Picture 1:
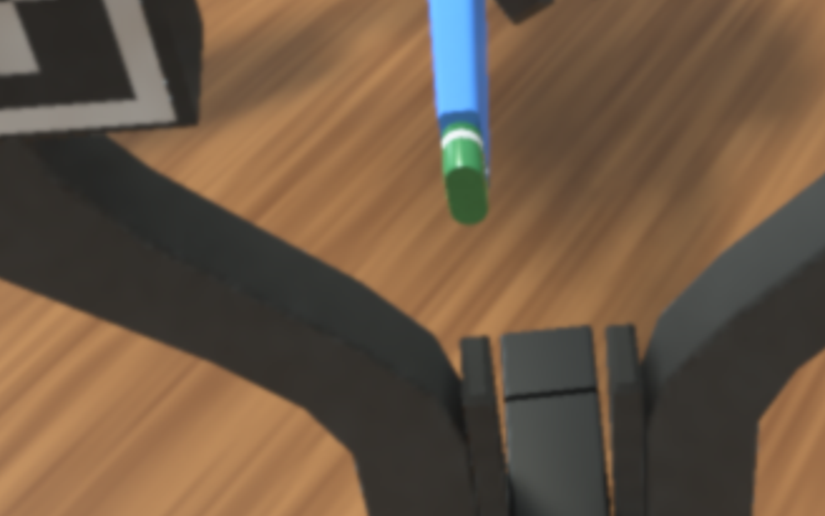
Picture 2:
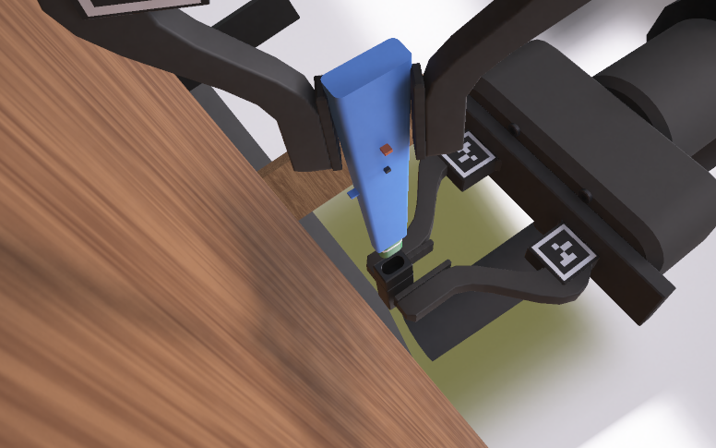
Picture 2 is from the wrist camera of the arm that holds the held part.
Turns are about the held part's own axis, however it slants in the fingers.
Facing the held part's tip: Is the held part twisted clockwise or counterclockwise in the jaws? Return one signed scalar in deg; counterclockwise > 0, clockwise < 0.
-28
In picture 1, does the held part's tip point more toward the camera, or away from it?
toward
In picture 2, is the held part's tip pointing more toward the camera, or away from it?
away
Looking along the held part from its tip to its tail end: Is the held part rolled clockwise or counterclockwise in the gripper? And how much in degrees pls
clockwise, 28 degrees
